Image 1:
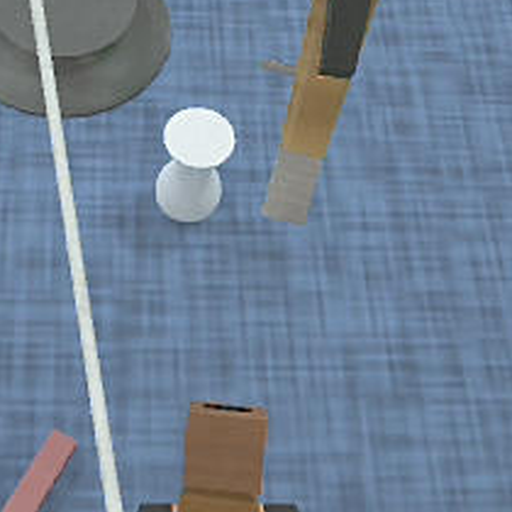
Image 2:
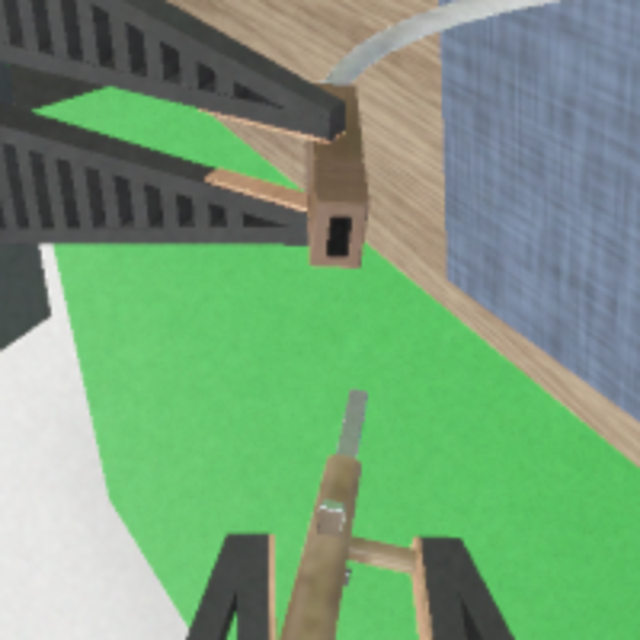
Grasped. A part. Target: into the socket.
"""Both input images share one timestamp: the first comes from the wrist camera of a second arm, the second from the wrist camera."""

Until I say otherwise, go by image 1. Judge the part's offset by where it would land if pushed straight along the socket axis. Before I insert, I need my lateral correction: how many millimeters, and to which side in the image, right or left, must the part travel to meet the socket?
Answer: 5.4 mm, left
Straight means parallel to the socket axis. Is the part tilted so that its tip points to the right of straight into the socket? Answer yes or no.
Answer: no
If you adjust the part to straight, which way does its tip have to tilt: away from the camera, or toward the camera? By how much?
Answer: Toward the camera, 11 degrees
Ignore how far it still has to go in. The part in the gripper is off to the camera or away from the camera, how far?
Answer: Away from the camera, 1.8 mm.
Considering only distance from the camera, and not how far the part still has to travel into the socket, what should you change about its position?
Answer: Move it closer to the camera
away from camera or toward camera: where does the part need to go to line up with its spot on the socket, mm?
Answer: toward camera, 1.8 mm
